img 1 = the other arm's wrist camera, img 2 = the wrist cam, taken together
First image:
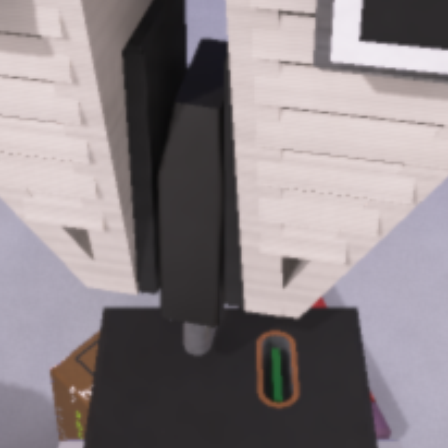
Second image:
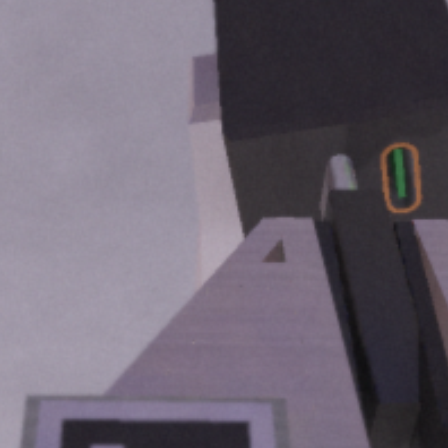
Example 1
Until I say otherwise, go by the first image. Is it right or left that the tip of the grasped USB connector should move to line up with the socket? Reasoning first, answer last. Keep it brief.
Tip at (204, 322), socket at (277, 368)
Gap along the axis ≈ 2.8 mm
Pushed straight in, it lands at (204, 343)
Its miss has a component of 72.5 px left
Scale that way ≈ 10.37 px/mm
Offset = 72.5 / 10.37 = 7.0 mm
Answer: right

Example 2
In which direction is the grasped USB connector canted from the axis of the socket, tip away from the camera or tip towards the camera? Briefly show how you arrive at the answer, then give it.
If it were straight, the grasped USB connector would be seen about 46° from end-on
It's seen about 40° from end-on
Its rear end leans 46 - 40 = 6° towards the camera, so its tip points away from the camera
Answer: away

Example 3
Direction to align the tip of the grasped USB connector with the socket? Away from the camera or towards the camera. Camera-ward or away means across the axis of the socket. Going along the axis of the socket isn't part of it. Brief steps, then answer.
The first image: tip at (204, 322), socket at (277, 368)
The second image: tip at (335, 183), socket at (401, 178)
Let g be the gap along the axis, d the offset away from the first image's camera, and s the offset to the right in the first image
s ≈ -7.0 mm
In the first image it looks 3.9 mm out along the axis: 0.68 g + 0.73 d + 0.04 s = 3.9
In the second image it looks -1.1 mm out along the axis: 0.66 g - 0.75 d + 0.1 s = -1.1
Solving: g = 2.9 mm, d = 3.1 mm
Answer: towards

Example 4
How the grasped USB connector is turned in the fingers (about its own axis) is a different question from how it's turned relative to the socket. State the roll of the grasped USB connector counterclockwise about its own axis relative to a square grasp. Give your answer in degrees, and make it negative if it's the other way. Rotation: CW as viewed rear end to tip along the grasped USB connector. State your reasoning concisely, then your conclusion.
Across its tip, its midline runs from (191, 320) to (217, 325)
Square in the fingers, that would run from (191, 320) to (217, 325)
So it's rolled about 0°
Answer: 0

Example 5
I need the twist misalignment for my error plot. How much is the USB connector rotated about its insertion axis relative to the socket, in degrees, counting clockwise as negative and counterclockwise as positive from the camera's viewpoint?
-12°
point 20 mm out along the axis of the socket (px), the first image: (283, 201)
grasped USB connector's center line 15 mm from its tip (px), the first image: (207, 208)
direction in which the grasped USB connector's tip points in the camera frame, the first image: [-0.03, 0.77, 0.64]
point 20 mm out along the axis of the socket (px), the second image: (437, 319)
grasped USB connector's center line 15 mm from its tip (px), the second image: (360, 297)
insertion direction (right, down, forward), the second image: [0.01, -0.62, 0.79]
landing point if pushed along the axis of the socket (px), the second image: (331, 165)

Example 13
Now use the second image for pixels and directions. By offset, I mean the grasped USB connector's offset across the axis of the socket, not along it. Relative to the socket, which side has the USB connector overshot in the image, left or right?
Left
